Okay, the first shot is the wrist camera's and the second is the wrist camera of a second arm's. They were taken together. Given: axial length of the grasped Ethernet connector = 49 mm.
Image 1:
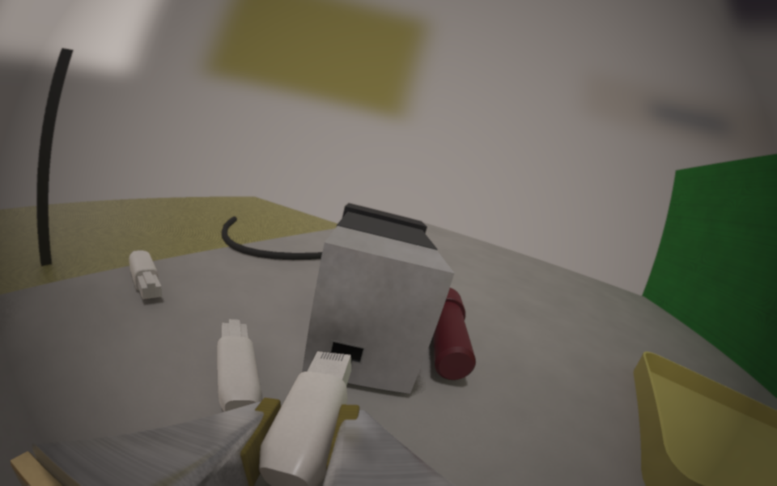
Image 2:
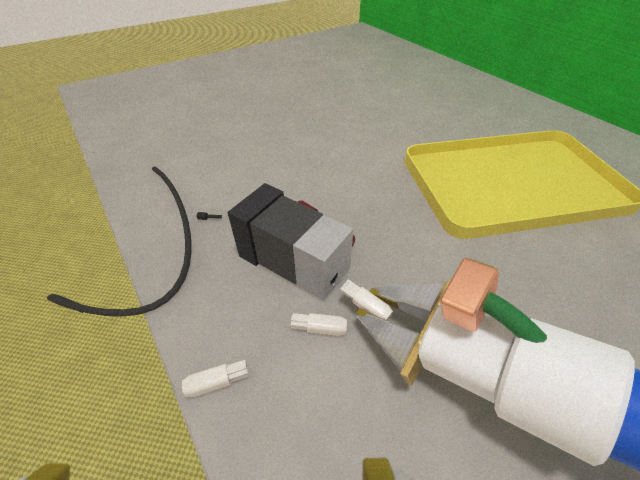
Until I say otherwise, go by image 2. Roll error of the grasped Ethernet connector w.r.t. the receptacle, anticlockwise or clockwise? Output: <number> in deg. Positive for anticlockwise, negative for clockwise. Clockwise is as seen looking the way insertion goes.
13

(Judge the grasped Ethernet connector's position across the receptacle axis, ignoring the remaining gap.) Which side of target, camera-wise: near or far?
Near.

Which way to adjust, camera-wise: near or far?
Far.

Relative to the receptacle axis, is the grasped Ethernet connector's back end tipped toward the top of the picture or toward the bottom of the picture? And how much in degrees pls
Down, 7°

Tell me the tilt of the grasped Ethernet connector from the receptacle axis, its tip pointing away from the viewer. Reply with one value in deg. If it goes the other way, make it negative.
1

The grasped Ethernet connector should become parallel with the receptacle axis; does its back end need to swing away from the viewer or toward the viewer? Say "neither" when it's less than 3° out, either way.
neither
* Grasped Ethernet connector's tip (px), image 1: (334, 360)
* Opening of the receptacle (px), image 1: (346, 352)
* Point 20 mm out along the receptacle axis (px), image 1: (341, 384)
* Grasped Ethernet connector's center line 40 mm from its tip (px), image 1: (296, 452)
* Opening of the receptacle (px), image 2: (334, 278)
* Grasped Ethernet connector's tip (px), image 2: (344, 285)
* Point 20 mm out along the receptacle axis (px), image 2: (352, 288)
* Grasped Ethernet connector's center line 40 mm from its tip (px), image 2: (380, 311)
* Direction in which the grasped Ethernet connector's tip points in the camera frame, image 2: [-0.76, -0.51, 0.39]
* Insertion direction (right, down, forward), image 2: [-0.83, -0.41, 0.37]
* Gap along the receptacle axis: 13.5 mm
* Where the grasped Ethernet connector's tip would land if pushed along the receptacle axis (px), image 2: (331, 278)
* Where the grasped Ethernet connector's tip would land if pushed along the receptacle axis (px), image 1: (339, 340)

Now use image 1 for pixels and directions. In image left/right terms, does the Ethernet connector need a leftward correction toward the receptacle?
No

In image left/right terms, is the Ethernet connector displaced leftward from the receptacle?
Yes
